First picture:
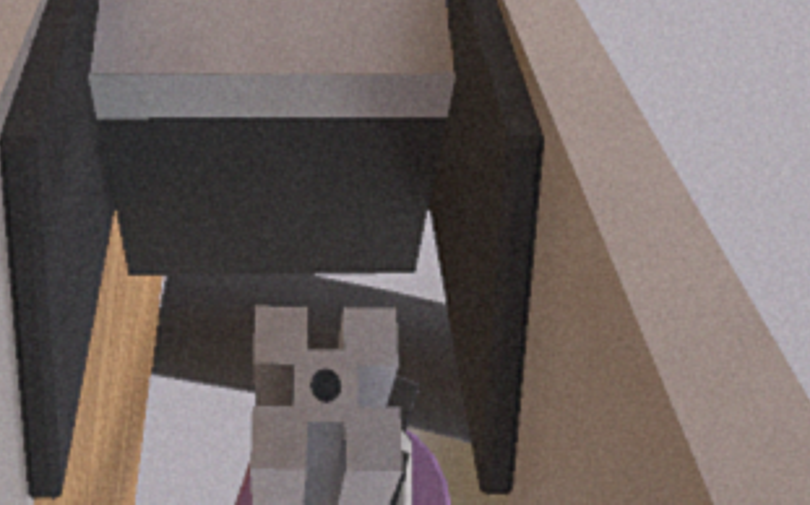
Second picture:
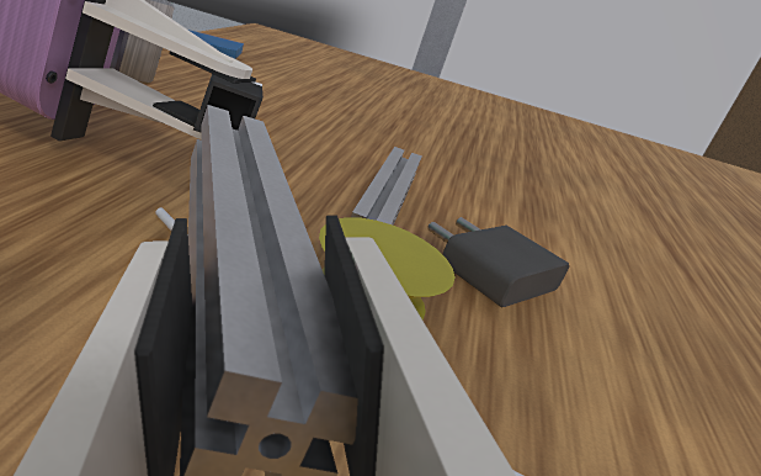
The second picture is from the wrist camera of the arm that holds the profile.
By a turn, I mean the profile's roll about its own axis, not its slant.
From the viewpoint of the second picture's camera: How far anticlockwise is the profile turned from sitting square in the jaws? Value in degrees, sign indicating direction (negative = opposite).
-19.9
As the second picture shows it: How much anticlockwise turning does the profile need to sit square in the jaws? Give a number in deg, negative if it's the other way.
19.9
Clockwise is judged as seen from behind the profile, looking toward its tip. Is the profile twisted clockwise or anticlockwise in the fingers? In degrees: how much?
19.9° clockwise
